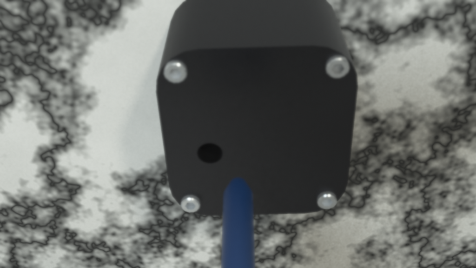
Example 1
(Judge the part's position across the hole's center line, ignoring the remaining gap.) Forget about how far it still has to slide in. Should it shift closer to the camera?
No
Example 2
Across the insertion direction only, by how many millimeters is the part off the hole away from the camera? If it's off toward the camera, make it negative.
-9 mm
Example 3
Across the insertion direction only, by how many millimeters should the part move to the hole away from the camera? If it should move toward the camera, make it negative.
+9 mm
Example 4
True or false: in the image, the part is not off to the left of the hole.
True
